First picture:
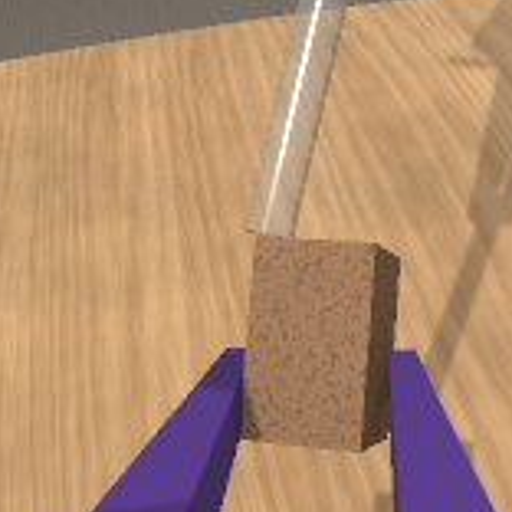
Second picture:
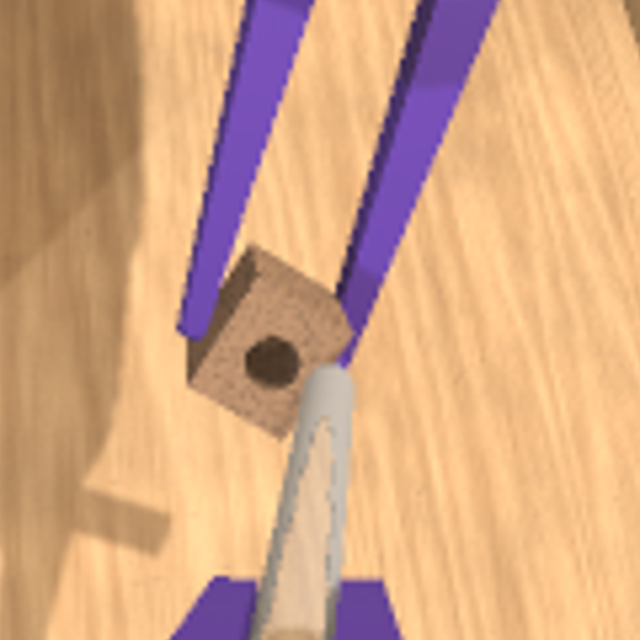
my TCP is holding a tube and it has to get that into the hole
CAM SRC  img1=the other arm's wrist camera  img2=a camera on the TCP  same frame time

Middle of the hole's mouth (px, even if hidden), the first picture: (329, 247)
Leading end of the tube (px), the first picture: (267, 235)
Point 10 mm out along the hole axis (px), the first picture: (333, 191)
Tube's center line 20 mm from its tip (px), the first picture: (293, 127)
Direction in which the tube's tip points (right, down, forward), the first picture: [-0.21, 0.96, -0.19]
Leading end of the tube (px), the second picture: (329, 388)
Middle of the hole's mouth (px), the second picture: (272, 363)
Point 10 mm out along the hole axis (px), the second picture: (275, 379)
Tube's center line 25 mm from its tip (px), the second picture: (324, 424)
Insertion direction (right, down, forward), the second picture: [-0.13, -0.19, 0.97]
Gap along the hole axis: 1 mm
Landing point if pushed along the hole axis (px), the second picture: (328, 386)
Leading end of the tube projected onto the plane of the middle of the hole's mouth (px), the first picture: (267, 243)

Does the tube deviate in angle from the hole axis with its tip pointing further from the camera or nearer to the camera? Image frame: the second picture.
Further

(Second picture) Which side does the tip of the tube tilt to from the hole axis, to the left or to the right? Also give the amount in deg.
6° right

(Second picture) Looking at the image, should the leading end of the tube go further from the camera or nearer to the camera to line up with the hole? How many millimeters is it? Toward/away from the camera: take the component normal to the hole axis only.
7 mm nearer

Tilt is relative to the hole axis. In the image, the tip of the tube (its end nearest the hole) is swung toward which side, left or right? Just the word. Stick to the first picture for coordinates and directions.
left
